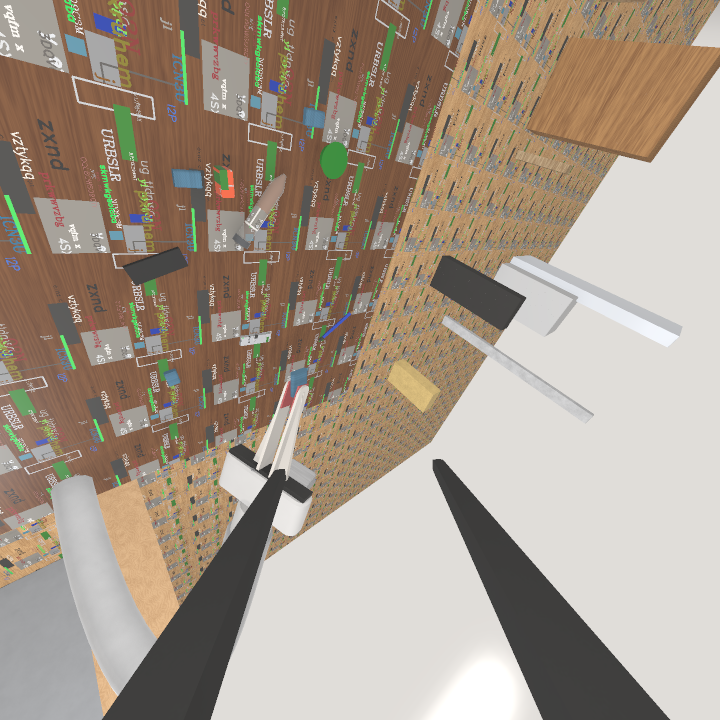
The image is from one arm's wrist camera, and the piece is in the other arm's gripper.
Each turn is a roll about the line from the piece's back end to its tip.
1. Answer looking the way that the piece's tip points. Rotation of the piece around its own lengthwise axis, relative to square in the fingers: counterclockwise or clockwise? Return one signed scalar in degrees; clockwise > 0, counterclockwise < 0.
-19

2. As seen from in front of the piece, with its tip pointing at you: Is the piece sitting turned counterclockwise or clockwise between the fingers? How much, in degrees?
Clockwise, 19°

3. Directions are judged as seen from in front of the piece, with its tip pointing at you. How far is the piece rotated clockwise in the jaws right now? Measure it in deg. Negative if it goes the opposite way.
+19
